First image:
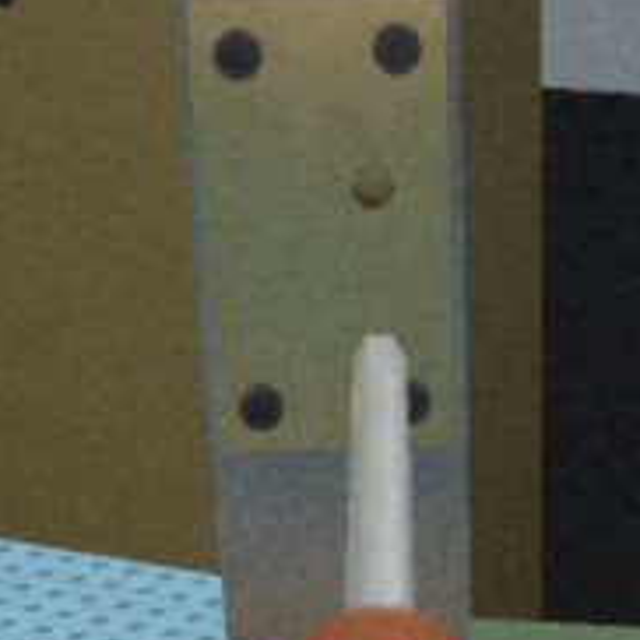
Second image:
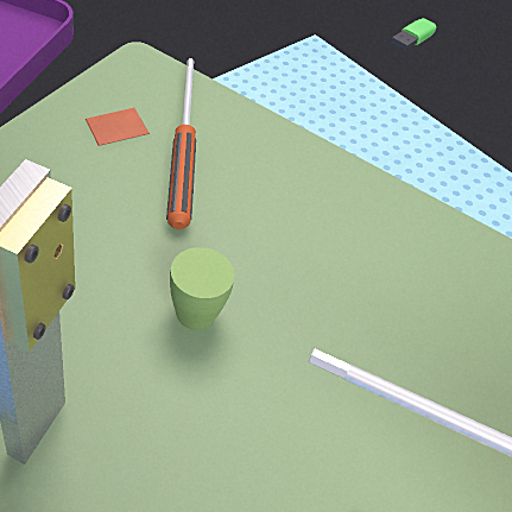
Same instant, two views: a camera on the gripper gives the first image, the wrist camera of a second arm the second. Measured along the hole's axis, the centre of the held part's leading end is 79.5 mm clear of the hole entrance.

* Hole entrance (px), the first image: (373, 189)
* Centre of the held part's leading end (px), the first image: (379, 358)
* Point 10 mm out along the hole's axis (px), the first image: (373, 210)
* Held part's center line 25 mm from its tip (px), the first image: (379, 457)
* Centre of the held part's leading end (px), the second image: (310, 355)
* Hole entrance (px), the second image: (58, 251)
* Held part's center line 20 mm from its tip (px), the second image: (385, 389)
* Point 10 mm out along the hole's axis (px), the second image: (86, 264)
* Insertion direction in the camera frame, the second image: [-0.86, -0.36, 0.35]
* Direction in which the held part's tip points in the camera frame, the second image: [-0.86, -0.36, 0.35]
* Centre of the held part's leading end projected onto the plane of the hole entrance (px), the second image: (59, 240)
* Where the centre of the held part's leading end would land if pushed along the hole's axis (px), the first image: (379, 148)
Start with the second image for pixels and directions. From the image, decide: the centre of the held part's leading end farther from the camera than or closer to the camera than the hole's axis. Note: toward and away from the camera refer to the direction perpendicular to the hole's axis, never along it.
Closer
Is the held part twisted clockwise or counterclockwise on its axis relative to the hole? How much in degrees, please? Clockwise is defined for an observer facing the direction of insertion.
2° clockwise
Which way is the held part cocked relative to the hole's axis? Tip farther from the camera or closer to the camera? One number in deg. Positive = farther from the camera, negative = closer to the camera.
0
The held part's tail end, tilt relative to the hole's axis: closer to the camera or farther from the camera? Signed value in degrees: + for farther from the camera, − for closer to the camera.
0
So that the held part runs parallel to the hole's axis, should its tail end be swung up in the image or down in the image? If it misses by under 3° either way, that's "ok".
ok
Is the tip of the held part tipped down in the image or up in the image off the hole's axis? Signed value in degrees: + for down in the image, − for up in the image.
0
